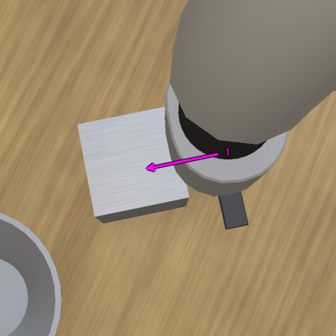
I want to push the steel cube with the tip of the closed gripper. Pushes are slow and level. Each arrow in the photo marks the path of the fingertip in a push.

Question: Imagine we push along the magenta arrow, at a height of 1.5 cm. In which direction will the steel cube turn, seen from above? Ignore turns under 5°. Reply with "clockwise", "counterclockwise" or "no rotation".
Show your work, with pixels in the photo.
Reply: The push goes from (217, 154) to (147, 168).
In the photo, it goes mostly left.
The center of mass is at (134, 167). Projected to the push's height, it's at (135, 171).
The push's line passes through the center of mass.
Pushing left, through the center of mass, slides it with almost no turn.
Answer: no rotation
